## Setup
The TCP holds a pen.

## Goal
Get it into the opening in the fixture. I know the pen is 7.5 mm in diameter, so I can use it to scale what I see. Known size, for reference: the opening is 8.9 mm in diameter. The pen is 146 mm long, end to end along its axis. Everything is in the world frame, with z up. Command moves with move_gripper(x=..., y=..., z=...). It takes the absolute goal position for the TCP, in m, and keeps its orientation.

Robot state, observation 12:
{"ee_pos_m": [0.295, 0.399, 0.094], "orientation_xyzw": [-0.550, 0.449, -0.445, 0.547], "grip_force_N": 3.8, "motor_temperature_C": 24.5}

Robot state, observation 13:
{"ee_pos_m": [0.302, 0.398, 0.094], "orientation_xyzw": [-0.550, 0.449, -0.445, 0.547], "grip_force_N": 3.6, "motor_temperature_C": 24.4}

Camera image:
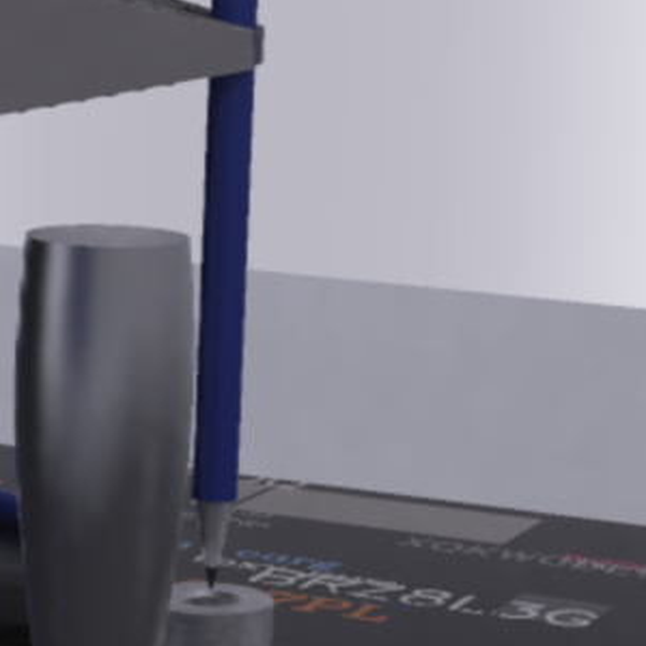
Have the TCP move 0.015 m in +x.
move_gripper(x=0.317, y=0.398, z=0.094)
